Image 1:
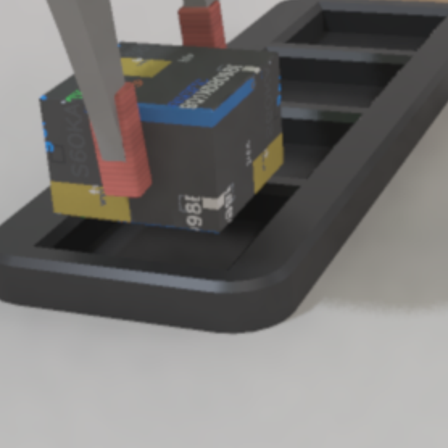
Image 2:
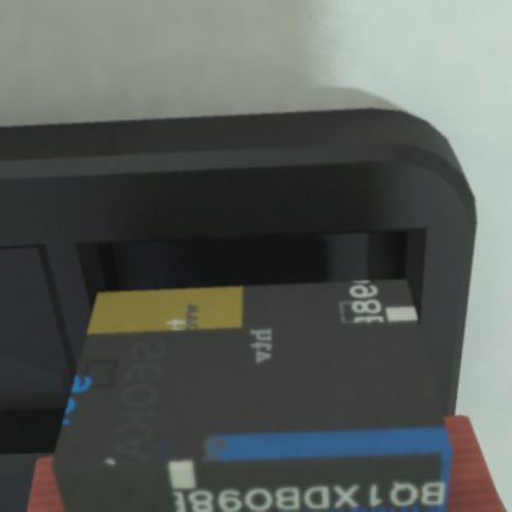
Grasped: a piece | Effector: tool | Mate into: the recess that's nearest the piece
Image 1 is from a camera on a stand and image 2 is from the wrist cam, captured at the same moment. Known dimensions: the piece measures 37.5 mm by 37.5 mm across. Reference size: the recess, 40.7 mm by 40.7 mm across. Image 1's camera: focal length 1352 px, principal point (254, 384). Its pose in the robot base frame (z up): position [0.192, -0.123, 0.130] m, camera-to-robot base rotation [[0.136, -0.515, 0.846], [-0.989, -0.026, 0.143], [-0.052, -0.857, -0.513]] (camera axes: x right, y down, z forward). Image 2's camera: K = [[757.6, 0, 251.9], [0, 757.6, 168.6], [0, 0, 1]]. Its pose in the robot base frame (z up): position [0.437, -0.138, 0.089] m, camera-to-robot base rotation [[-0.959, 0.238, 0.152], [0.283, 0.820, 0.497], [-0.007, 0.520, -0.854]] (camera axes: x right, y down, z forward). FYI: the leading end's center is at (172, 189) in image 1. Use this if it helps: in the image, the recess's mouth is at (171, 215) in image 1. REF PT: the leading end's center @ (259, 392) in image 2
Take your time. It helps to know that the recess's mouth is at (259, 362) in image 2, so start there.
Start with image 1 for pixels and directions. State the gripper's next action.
It's lined up and straight, so guide it straight in.
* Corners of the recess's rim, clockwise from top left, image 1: (45, 243), (127, 172), (290, 188), (222, 265)
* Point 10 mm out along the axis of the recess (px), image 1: (167, 172)
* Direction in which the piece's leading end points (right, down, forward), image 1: [0.05, 0.85, 0.52]
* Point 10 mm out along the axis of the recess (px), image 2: (259, 418)
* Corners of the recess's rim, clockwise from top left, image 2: (93, 254), (410, 240), (397, 451), (137, 460)
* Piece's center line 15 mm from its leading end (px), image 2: (260, 490)
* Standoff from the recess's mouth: 6.2 mm
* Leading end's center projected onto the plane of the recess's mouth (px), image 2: (259, 358)
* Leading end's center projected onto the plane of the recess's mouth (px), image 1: (174, 215)
